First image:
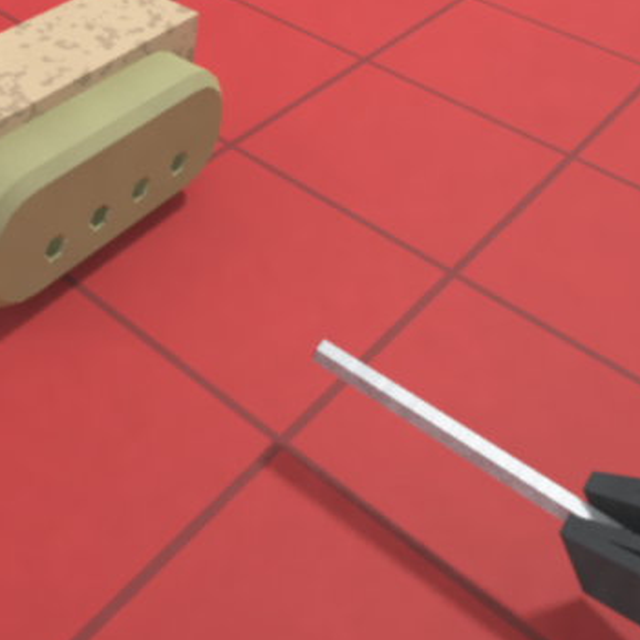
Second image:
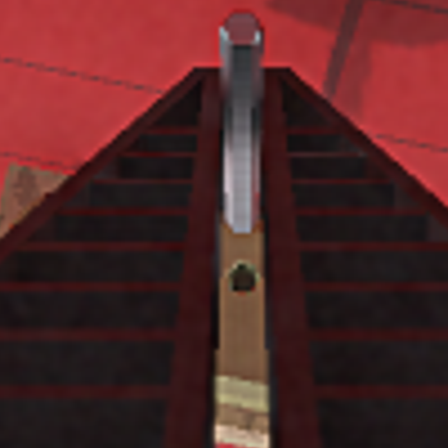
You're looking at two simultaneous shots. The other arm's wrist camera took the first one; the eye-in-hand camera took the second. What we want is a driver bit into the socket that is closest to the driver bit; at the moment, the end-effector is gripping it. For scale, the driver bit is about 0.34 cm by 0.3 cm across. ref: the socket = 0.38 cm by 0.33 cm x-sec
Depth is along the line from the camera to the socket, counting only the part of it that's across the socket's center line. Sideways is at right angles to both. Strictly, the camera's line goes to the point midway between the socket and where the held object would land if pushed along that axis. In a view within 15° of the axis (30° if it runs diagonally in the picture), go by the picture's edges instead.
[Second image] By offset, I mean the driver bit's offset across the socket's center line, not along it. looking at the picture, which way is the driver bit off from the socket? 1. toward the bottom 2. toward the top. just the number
1
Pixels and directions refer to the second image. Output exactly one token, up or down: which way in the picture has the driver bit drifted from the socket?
down
